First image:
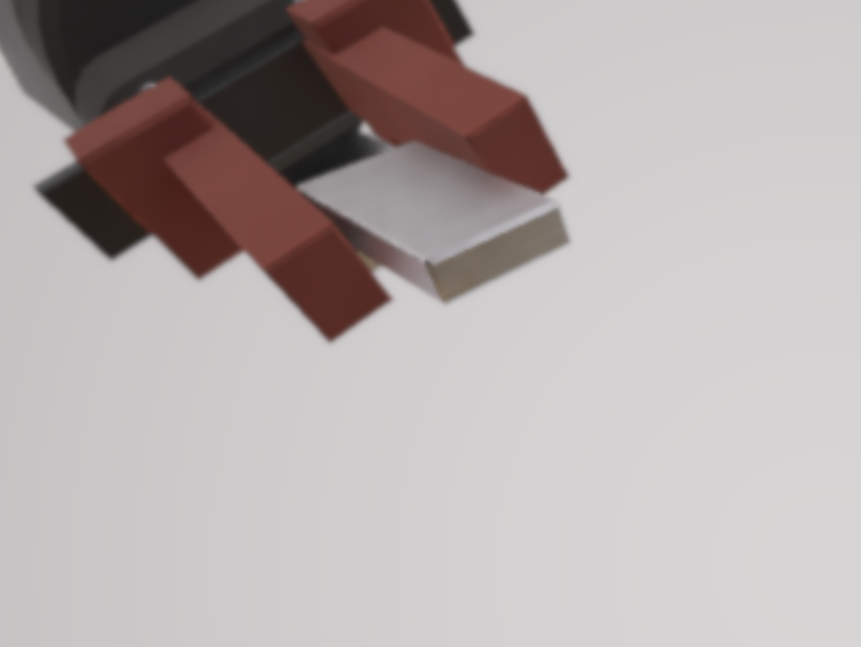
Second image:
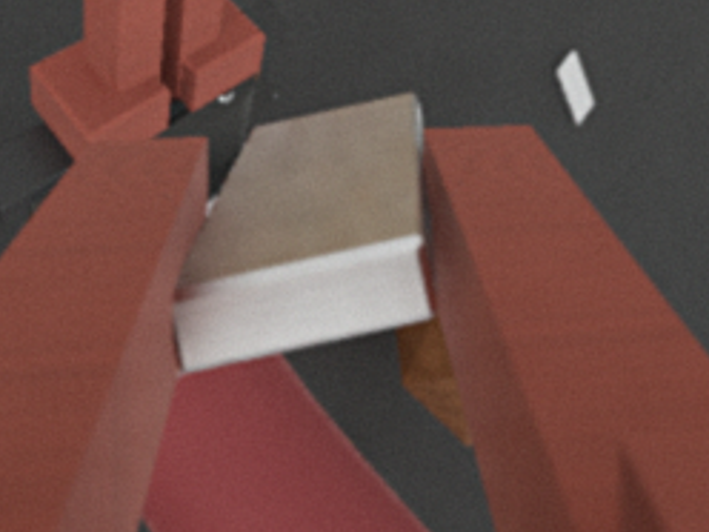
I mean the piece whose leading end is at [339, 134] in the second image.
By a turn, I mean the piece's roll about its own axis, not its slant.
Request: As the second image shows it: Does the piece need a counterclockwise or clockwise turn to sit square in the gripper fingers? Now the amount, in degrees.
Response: 12 degrees clockwise

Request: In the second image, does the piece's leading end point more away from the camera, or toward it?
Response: away

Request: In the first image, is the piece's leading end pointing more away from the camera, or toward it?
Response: toward

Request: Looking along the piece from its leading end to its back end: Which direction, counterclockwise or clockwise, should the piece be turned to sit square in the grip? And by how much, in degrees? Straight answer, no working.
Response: 12 degrees counterclockwise

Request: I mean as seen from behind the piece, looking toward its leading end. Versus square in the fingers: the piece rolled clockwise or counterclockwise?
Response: counterclockwise

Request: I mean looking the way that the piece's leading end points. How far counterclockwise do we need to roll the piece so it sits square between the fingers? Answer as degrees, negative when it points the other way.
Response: -12
